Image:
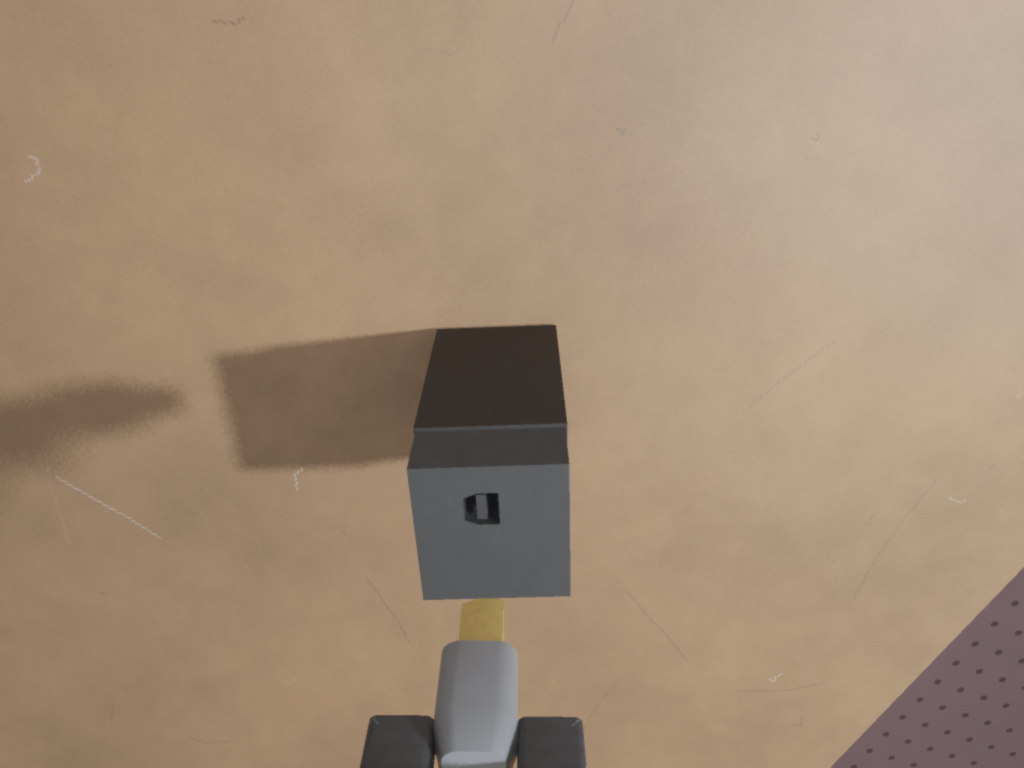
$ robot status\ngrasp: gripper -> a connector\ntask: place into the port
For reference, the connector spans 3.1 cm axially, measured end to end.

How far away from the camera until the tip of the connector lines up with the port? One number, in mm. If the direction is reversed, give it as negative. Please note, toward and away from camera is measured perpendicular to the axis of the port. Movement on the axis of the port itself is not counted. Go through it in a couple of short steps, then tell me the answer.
Tip at (482, 614), port at (481, 509)
Gap along the axis ≈ 32.8 mm
Pushed straight in, it lands at (489, 503)
Its miss has a component of 6.6 px towards the camera
Scale that way ≈ 3.76 px/mm
Offset = 6.6 / 3.76 = 1.8 mm
So: 1.8
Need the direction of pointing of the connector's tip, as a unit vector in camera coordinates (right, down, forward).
[0.01, -0.46, 0.89]
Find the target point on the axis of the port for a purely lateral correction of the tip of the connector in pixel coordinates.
(473, 621)
